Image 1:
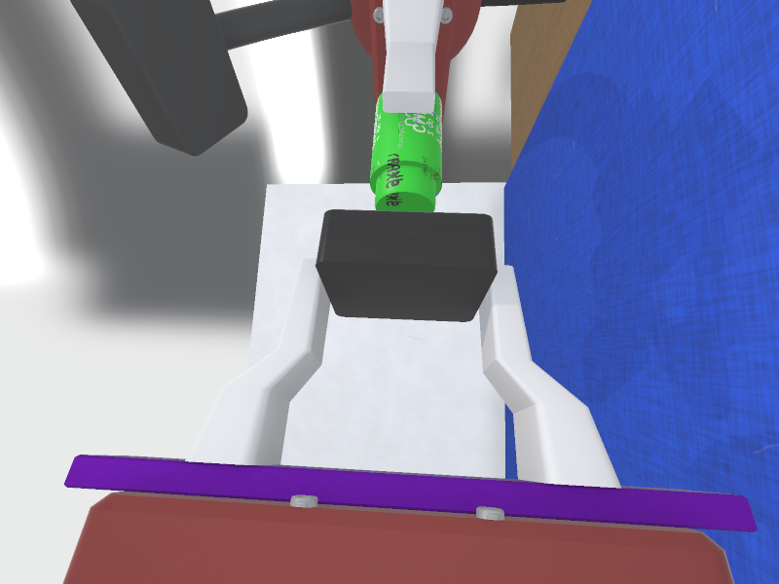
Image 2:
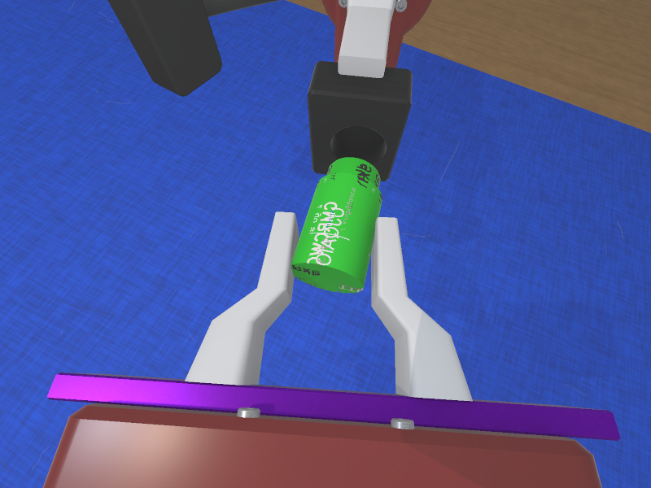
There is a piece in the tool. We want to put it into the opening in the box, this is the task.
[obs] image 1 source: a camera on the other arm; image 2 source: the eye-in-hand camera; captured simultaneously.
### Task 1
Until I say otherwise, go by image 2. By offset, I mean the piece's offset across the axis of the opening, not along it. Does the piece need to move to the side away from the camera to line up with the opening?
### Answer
Yes
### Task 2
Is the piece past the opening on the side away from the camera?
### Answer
No
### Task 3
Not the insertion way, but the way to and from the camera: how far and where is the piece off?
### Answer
2.9 mm too close to the camera
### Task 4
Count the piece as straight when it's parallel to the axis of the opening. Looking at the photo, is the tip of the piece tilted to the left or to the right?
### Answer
To the right.
